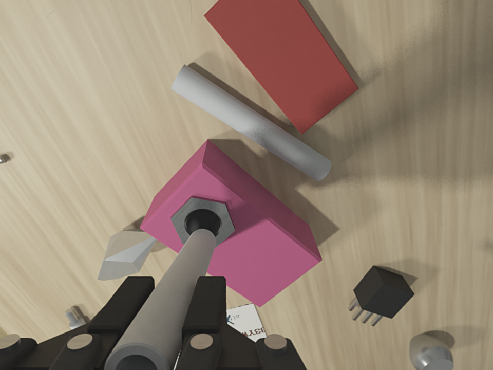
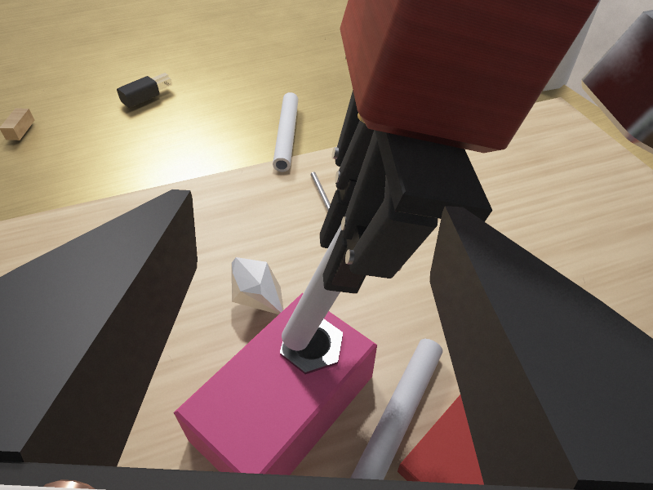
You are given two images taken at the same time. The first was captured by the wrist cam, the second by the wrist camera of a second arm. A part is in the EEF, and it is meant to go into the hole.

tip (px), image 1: (202, 242)
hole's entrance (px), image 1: (203, 224)
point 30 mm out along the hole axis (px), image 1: (196, 267)
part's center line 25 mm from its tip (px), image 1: (193, 260)
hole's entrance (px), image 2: (311, 342)
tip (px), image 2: (295, 338)
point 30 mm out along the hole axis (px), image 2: (310, 305)
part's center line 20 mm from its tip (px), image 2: (309, 313)
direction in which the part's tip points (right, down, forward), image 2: [-0.36, 0.67, 0.65]
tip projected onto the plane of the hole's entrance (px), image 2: (295, 342)
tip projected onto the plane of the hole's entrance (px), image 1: (203, 237)
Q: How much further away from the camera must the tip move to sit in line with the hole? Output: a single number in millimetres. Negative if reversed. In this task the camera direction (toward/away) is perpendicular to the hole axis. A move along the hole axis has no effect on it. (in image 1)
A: -7.7
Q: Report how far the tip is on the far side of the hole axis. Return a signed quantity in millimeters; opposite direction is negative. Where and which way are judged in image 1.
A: 7.7
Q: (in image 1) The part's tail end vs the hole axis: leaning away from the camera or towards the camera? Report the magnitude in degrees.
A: 20° towards
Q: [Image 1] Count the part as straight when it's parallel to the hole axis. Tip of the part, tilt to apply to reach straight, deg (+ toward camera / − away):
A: 20°
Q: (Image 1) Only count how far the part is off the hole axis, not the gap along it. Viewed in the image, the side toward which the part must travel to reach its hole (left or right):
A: Left
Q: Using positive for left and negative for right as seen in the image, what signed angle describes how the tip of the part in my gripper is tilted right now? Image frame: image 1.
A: -6°
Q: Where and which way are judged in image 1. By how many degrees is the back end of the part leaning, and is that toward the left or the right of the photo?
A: 6°, toward the left.
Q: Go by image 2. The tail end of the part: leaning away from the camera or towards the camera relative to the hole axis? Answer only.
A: away
